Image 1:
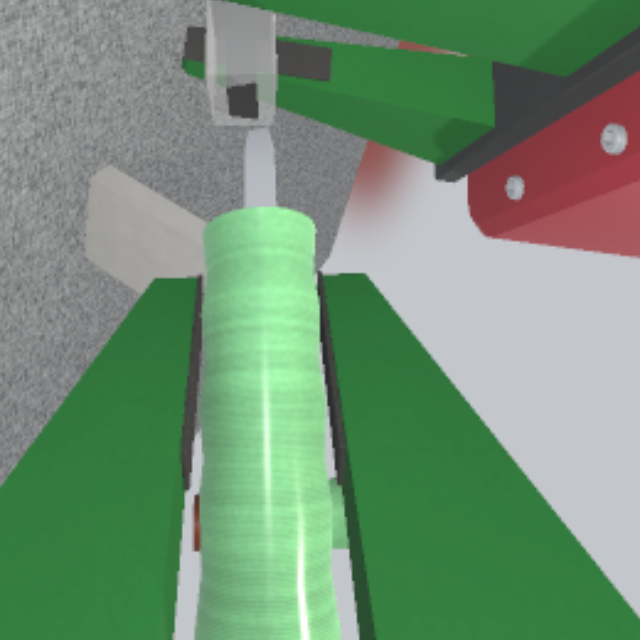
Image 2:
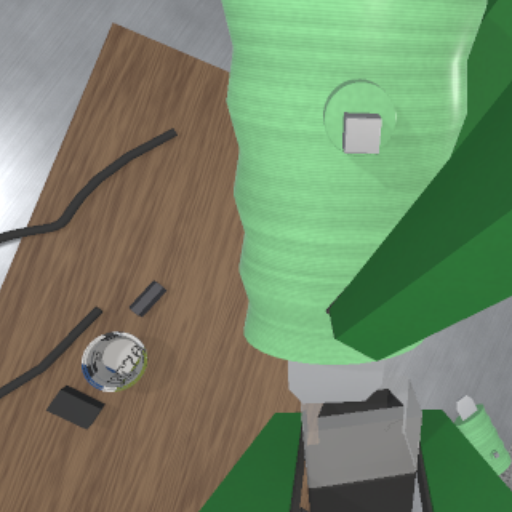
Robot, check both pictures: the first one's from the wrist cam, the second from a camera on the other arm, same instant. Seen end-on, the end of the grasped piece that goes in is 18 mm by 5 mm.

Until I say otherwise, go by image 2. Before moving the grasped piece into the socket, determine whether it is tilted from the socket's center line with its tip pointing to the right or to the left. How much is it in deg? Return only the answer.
4 deg left
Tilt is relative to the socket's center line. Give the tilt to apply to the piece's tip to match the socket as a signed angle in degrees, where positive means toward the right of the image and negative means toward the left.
+4°
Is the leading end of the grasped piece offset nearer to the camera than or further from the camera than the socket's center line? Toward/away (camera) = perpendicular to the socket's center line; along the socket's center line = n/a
nearer
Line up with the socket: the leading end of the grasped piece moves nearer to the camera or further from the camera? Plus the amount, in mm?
3.1 mm further
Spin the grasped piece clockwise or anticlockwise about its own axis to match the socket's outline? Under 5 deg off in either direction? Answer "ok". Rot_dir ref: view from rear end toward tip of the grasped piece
ok
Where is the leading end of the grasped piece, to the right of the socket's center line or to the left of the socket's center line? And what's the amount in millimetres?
5.3 mm left
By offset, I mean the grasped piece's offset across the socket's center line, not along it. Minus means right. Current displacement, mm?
5.3 mm
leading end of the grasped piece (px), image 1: x=256, y=140
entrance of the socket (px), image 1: x=242, y=102
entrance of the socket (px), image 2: x=359, y=401
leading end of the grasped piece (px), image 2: x=333, y=395
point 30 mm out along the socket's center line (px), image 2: x=359, y=285
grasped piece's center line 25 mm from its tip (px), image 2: x=339, y=293
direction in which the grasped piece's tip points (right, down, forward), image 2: [-0.06, 0.87, 0.49]
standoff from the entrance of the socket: 5.3 mm
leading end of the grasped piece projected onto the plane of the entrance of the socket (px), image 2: x=334, y=414
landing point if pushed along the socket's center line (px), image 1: x=256, y=113
